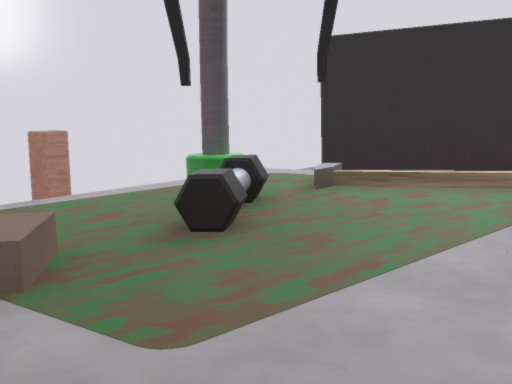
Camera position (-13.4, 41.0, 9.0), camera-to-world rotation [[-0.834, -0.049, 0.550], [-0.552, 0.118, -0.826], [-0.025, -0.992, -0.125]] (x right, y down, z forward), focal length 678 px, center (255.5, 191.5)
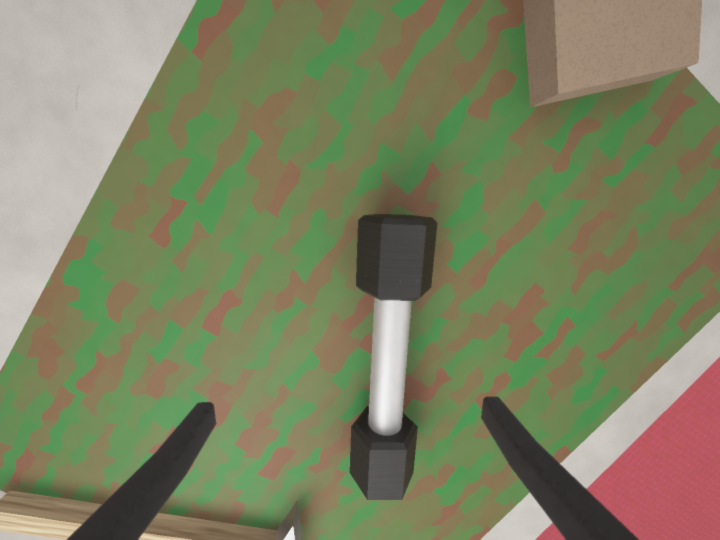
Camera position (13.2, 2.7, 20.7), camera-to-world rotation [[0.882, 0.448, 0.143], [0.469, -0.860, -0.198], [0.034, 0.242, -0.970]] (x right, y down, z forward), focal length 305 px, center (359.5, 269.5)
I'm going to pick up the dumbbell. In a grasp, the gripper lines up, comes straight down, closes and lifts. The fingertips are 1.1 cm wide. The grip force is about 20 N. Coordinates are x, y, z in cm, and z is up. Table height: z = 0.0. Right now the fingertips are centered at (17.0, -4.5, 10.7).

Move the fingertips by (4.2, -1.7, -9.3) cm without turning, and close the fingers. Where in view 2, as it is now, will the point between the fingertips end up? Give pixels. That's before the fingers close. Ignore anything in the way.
(391, 361)

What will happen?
It's held firmly, and lifts cleanly.

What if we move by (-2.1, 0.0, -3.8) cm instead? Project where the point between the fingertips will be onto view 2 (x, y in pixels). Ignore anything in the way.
(312, 342)

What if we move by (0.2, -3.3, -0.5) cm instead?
(318, 466)
